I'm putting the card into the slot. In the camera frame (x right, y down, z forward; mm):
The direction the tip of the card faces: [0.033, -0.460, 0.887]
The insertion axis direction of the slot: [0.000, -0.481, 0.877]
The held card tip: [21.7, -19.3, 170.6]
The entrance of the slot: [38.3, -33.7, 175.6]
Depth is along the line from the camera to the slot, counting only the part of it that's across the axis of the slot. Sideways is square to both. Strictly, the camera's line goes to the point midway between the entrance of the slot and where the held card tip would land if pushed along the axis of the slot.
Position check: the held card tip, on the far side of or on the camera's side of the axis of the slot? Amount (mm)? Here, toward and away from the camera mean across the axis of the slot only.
far side, 2 mm
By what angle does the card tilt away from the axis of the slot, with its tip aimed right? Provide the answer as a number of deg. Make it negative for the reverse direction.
1.1
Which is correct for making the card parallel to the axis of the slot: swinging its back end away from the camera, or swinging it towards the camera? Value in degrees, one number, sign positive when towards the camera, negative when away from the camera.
-2.1
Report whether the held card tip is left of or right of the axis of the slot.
left
